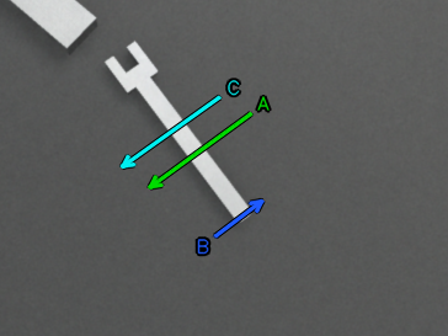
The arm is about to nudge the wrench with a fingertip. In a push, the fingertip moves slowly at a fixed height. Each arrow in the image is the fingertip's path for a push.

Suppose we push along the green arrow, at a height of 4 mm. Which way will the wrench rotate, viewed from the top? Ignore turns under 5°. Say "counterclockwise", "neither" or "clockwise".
clockwise
